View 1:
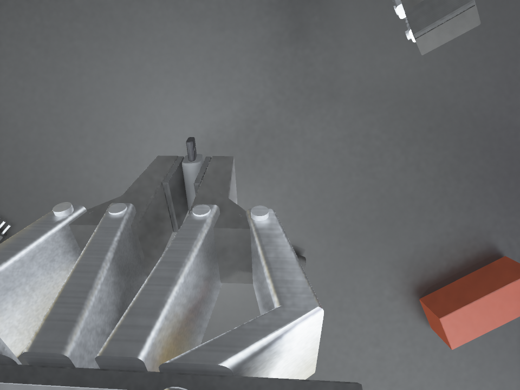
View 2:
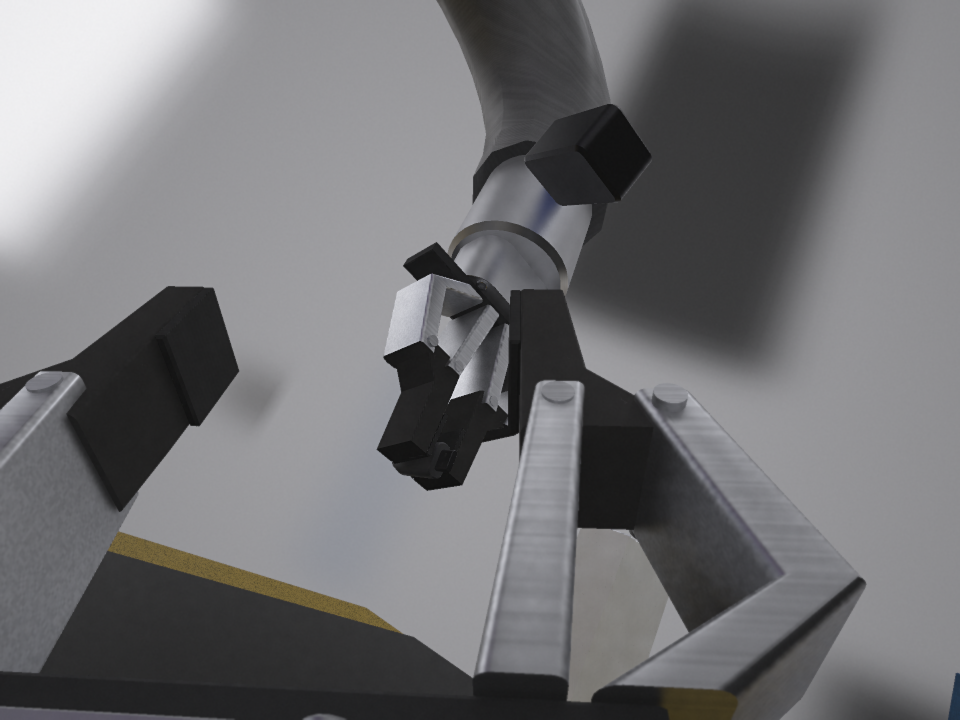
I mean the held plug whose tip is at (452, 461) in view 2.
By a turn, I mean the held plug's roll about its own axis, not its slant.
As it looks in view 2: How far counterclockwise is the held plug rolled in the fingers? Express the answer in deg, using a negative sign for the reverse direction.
+10
